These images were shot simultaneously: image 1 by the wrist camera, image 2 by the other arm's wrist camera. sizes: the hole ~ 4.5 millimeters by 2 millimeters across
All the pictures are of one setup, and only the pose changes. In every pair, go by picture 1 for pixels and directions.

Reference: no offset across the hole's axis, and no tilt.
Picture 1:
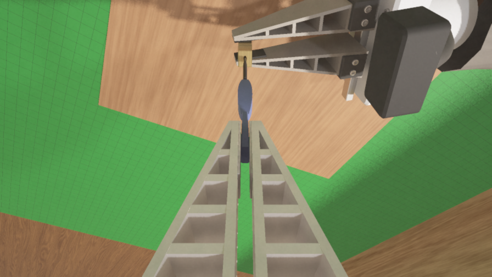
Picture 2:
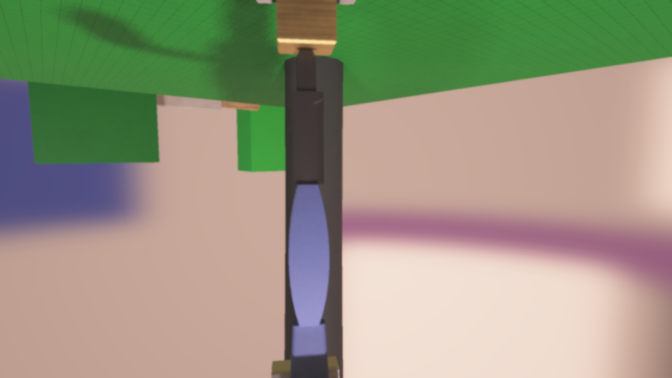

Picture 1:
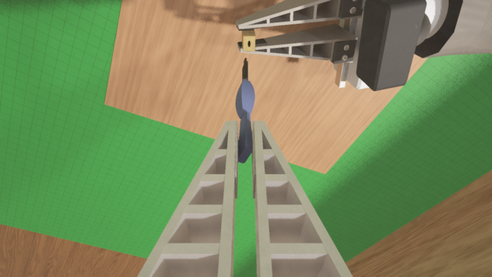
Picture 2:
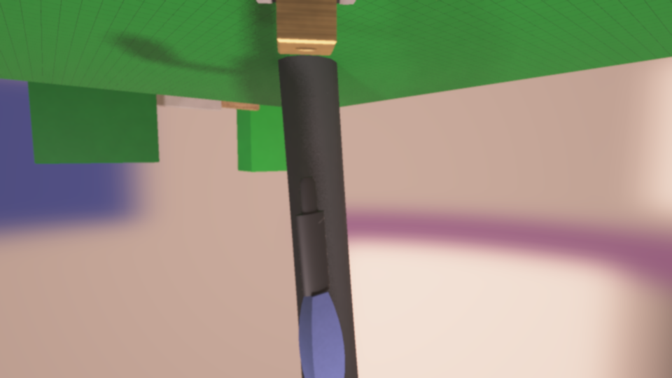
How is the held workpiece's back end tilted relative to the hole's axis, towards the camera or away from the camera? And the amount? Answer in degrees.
4° away

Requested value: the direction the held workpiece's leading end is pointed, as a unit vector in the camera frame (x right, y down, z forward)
[0.00, -0.68, 0.73]

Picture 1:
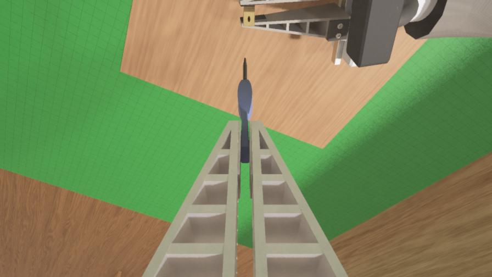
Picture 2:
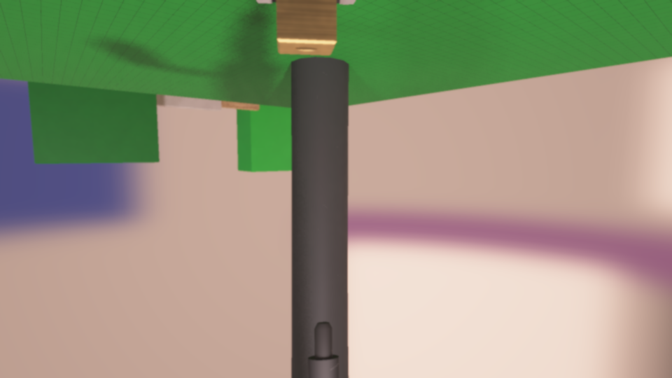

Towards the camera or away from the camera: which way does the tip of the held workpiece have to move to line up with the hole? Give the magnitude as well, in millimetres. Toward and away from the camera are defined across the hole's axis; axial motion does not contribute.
3 mm towards

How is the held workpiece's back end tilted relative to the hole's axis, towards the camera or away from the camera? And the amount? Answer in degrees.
0°

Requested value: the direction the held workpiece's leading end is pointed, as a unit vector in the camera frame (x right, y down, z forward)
[0.00, -0.68, 0.73]
